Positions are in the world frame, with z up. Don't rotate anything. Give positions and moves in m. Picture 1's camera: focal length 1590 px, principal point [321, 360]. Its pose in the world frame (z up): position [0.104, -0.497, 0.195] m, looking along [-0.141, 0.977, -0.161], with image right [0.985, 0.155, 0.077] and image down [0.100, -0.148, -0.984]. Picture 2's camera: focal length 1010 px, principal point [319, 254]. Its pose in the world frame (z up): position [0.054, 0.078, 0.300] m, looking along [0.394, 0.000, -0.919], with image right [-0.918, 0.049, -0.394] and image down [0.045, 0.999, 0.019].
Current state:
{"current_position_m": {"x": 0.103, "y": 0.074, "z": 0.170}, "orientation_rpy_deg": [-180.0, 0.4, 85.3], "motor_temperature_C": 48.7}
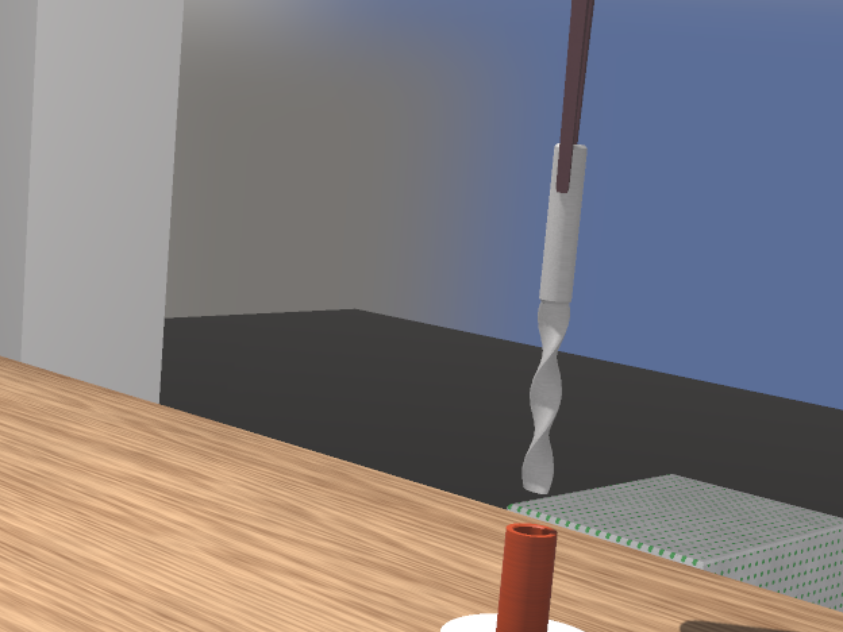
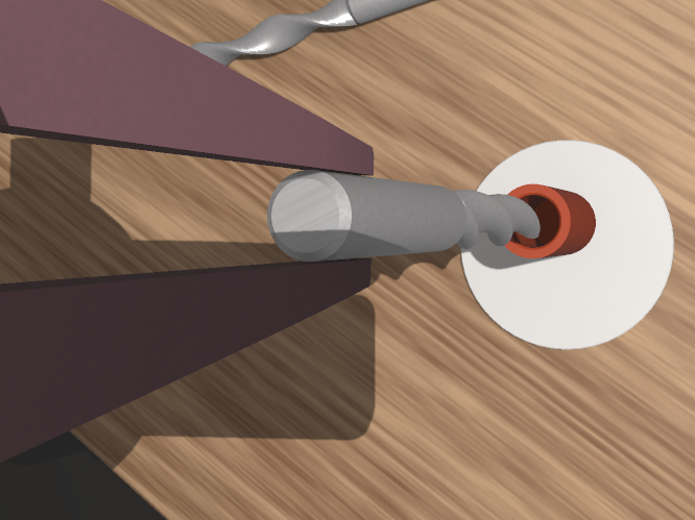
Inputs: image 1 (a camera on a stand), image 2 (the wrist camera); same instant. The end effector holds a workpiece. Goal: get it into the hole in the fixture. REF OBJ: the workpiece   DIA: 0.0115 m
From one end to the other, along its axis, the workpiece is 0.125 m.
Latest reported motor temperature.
48.7 C

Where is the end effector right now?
{"x": 0.103, "y": 0.074, "z": 0.170}

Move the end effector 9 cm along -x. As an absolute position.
{"x": 0.013, "y": 0.074, "z": 0.170}
